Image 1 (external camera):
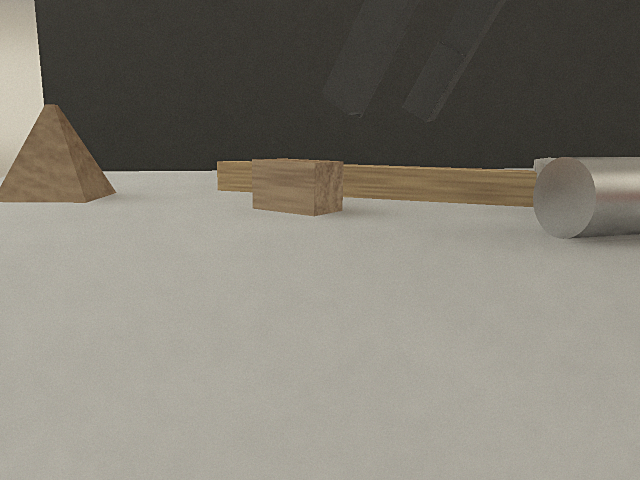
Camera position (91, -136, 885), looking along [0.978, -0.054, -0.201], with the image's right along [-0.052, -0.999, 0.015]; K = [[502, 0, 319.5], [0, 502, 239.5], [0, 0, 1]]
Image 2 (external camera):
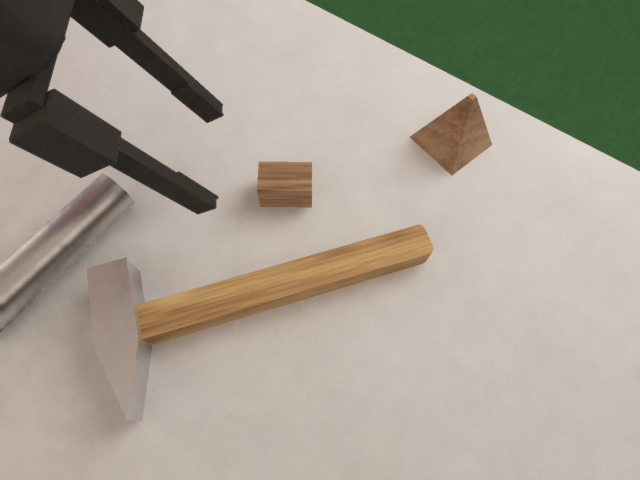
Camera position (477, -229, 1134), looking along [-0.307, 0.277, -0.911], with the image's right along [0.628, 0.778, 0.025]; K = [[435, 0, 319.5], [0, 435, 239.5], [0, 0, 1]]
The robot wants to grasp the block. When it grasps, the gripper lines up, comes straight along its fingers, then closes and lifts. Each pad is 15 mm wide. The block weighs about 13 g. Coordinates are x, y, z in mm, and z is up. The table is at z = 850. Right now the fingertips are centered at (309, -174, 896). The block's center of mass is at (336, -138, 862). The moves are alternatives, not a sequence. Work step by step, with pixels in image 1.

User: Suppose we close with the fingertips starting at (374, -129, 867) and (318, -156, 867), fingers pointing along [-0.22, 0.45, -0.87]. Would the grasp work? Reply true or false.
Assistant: Open fingertips: (281, 170) and (338, 179)
Their height above the table: 17 mm
Way in: clear.
The fingers overlap it by 11 mm from their tips.
They meet a corner or a slope.
That's too steep for friction to hold.
Answer: false

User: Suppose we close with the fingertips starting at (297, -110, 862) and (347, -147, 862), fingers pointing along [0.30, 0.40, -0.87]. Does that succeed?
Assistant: Open fingertips: (229, 192) and (314, 182)
Their height above the table: 12 mm
Way in: clear.
The fingers overlap it by 18 mm from their tips.
Width at the pads: 23 mm
Once gripped, the pads press on it head-on.
Weight: about 13 g
Center of mass: (297, 185)
The pads can hold that.
Answer: Yes.

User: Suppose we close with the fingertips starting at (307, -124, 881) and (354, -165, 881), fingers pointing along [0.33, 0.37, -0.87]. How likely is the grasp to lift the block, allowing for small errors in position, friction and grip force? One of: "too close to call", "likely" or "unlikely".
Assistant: Open fingertips: (265, 147) and (350, 146)
Their height above the table: 31 mm
Way in: clear.
Between the pads: nothing. They close 4 mm short of it.
Answer: unlikely

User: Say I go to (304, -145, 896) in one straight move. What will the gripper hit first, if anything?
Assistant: Path of the gripper's tip: (384, 112) to (316, 110)
Height above the table: 46 mm to 46 mm
Nothing is in the way.
Answer: Nothing

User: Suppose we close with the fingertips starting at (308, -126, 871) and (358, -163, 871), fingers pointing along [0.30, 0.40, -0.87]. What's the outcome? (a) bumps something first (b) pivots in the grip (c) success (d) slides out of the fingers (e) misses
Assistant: Open fingertips: (269, 170) and (343, 164)
Their height above the table: 21 mm
Way in: clear.
The fingers overlap it by 8 mm from their tips.
Width at the pads: 23 mm
Once gripped, the pads press on it head-on.
Weight: about 13 g
Center of mass: (297, 185)
The pads can hold that.
Answer: c
